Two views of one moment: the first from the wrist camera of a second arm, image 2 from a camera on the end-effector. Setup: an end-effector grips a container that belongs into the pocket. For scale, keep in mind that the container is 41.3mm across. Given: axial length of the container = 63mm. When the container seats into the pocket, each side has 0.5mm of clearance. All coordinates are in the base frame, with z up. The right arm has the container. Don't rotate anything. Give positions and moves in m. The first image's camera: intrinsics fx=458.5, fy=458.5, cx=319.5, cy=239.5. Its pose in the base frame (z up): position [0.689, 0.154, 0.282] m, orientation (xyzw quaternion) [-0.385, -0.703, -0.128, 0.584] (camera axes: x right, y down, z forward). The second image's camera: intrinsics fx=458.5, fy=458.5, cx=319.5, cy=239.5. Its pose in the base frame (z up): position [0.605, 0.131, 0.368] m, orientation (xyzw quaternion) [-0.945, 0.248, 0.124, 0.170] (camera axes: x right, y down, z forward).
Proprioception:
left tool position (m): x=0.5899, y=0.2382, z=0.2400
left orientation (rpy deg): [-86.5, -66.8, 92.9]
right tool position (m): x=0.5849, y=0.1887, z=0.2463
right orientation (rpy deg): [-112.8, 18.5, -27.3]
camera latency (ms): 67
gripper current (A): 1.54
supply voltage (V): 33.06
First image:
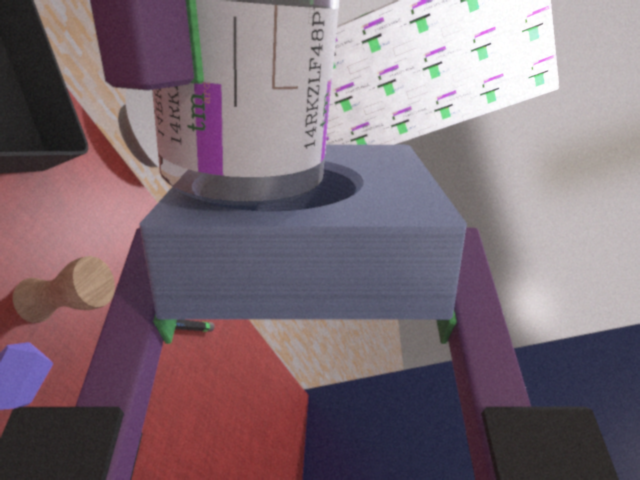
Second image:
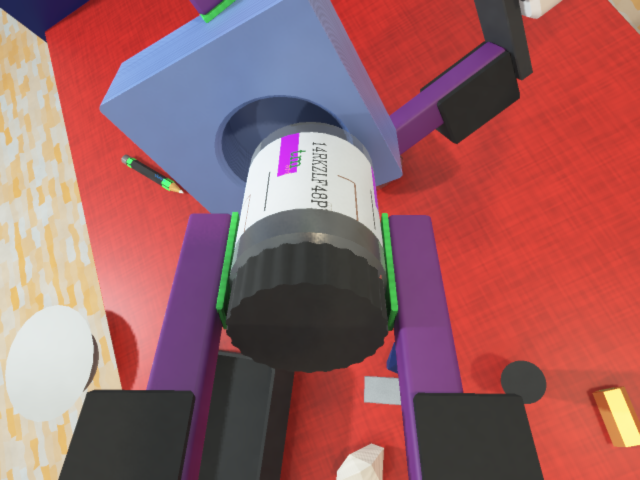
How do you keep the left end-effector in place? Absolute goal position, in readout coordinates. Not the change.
x=0.5899, y=0.2382, z=0.2400
